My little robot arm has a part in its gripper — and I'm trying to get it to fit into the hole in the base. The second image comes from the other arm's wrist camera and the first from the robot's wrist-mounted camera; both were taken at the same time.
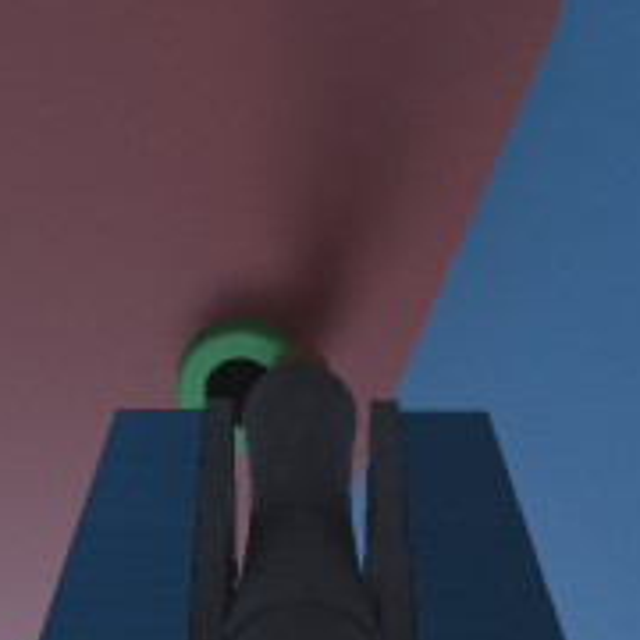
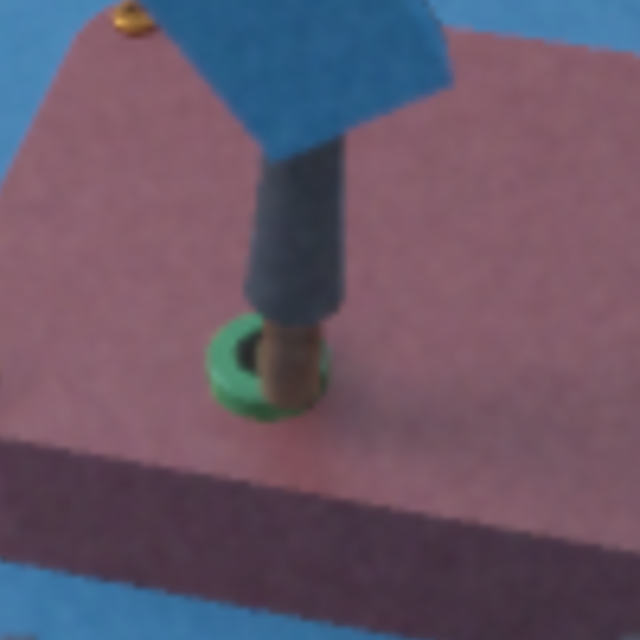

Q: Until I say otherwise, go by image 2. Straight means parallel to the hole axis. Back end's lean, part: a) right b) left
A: a
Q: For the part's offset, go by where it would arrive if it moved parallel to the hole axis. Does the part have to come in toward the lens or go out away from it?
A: out
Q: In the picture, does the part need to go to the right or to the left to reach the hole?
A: It needs to go to the left.
